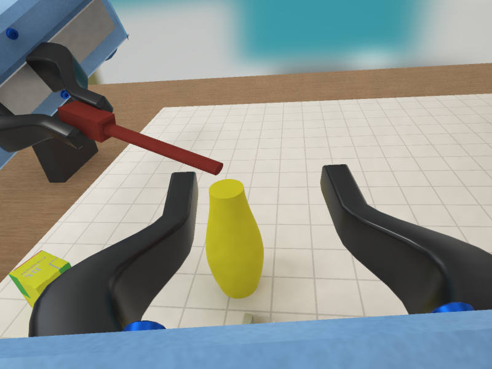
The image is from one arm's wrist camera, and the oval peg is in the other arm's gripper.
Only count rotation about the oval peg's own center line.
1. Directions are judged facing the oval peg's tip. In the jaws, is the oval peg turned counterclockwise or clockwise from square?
Clockwise
